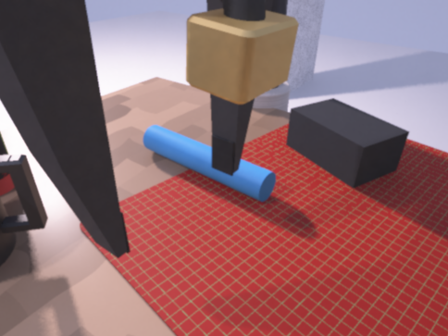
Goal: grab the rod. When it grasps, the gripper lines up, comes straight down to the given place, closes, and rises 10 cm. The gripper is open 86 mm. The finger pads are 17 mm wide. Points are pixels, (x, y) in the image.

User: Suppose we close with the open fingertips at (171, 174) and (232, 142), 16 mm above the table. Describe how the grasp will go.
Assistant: It's held firmly, and lifts cleanly.
